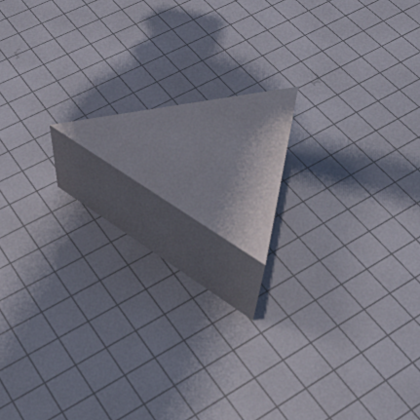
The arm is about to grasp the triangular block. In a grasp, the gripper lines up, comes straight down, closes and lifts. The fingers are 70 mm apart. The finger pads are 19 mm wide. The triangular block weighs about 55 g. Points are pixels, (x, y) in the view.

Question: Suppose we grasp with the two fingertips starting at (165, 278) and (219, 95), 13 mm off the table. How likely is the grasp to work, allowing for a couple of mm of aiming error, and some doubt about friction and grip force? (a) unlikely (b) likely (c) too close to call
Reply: b
